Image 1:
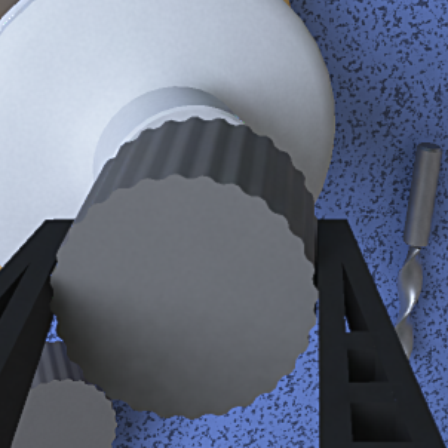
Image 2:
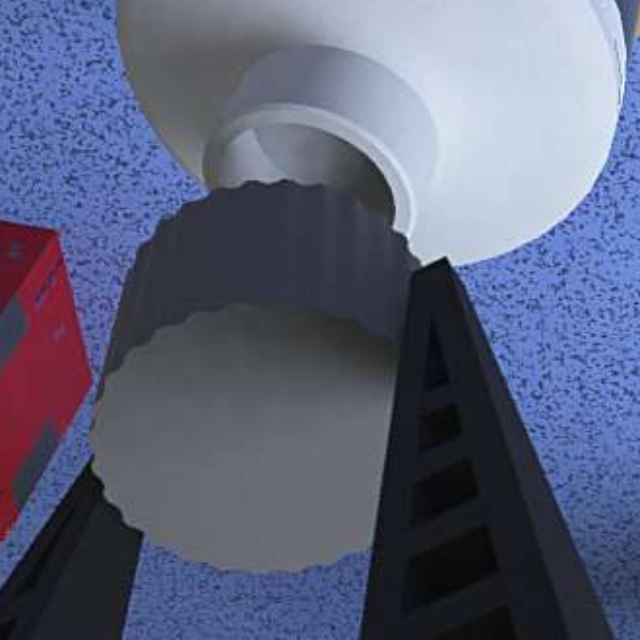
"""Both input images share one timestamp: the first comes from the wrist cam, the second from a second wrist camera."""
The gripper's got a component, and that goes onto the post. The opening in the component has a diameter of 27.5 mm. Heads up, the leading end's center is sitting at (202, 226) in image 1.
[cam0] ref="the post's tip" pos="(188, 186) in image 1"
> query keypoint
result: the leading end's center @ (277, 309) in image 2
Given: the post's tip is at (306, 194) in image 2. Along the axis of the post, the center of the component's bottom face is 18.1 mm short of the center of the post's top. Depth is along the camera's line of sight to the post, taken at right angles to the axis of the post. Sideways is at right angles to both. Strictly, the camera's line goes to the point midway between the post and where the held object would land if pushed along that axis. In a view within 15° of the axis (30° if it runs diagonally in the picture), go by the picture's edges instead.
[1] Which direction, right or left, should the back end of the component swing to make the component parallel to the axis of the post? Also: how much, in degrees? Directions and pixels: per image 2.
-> 12 degrees left

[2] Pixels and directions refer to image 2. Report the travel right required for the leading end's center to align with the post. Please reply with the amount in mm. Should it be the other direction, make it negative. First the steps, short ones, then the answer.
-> Leading end at (277, 309), post at (306, 194)
Gap along the axis ≈ 18.1 mm
Pushed straight on, it lands at (327, 196)
Its miss has a component of 20.1 px right
Scale that way ≈ 8.46 px/mm
Offset = 20.1 / 8.46 = 2.4 mm
Answer: -2.4

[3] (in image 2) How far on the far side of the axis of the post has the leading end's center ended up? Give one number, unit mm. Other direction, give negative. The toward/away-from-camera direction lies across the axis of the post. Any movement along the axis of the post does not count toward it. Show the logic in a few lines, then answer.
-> Image 2: leading end at (277, 309), post at (306, 194)
Image 1: leading end at (202, 226), post at (188, 186)
Let g be the gap along the axis, d the offset away from image 2's camera, and s the offset to the right in image 2
s ≈ 2.4 mm
In image 2 it looks 12.4 mm out along the axis: 0.73 g + 0.69 d - 0.01 s = 12.4
In image 1 it looks -1.5 mm across the axis (right is positive): 0.99 d - 0.16 s = -1.5
Solving: g = 18.1 mm, d = -1.1 mm
Answer: -1.1

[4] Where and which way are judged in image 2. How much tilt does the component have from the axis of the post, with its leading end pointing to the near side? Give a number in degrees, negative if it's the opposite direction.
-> -17
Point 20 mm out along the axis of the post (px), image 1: (221, 236)
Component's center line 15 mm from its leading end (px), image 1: (189, 277)
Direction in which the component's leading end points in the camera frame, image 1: [-0.01, -0.21, 0.98]
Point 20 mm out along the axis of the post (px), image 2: (248, 319)
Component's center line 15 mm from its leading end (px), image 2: (270, 403)
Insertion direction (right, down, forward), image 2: [0.22, -0.58, 0.78]
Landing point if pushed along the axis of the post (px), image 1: (173, 181)
